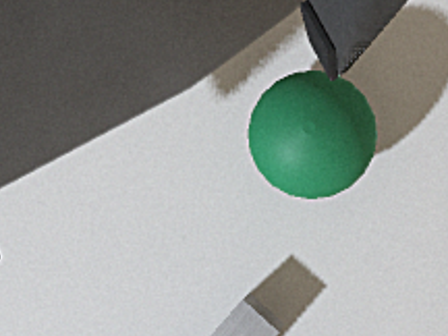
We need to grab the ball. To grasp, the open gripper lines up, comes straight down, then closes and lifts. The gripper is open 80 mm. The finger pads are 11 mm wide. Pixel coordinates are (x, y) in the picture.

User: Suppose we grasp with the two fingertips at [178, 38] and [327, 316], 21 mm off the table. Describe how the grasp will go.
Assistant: A finger catches its edge, and pushes it aside.
